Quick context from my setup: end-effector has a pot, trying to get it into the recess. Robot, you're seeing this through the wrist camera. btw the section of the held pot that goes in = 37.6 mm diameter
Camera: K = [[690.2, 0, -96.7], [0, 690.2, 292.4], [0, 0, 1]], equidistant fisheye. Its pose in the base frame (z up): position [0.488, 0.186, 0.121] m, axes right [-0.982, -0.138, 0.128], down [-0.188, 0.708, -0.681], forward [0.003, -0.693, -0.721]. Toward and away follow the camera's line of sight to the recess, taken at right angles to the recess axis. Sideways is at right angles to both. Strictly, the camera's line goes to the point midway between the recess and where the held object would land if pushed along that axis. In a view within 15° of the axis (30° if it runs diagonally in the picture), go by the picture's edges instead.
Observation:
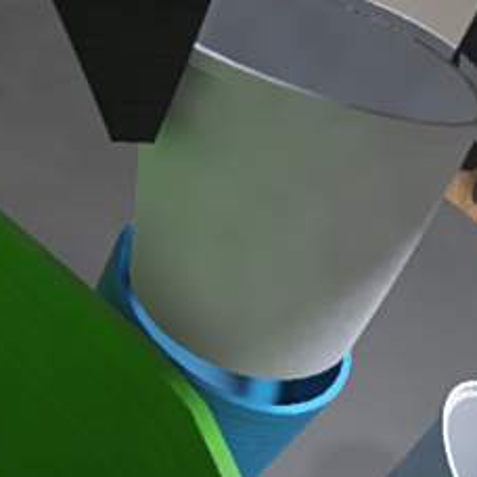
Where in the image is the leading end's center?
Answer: (246, 285)

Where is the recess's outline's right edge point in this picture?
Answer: (340, 371)

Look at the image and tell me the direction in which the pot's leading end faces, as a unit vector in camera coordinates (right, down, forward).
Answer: [0.04, 0.74, 0.67]

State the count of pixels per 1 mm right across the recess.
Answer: 6.1

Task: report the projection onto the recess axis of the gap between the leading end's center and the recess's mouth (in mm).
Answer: 4.5 mm

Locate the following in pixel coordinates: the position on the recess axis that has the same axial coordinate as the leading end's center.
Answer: (251, 278)

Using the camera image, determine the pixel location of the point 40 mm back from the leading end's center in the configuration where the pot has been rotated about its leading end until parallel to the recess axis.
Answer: (373, 59)

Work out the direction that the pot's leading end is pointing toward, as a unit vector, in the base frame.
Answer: [-0.18, 0.05, -0.98]

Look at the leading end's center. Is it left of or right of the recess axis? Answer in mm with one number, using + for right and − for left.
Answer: 0.0

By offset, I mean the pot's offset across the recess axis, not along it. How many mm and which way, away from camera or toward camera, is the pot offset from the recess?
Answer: 2.4 mm toward the camera.

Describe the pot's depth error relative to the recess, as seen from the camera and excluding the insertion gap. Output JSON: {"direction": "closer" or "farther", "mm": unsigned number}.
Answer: {"direction": "closer", "mm": 2.4}

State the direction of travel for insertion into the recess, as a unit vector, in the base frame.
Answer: [0.00, 0.00, -1.00]

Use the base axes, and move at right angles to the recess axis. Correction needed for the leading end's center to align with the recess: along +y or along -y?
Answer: -y

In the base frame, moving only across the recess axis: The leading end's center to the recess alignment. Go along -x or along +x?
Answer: -x

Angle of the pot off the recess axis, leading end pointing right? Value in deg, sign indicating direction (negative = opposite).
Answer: 10

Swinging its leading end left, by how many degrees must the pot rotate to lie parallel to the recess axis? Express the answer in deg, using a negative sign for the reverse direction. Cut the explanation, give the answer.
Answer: 10

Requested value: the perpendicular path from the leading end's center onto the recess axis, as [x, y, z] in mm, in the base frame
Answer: [-1.4, -2.0, 0.0]
